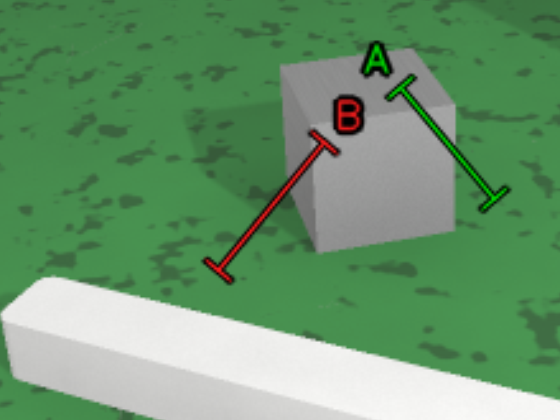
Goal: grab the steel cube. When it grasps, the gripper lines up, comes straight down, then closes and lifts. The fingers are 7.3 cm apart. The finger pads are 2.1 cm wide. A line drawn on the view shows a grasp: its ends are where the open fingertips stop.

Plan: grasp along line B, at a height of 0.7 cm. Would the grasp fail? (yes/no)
yes
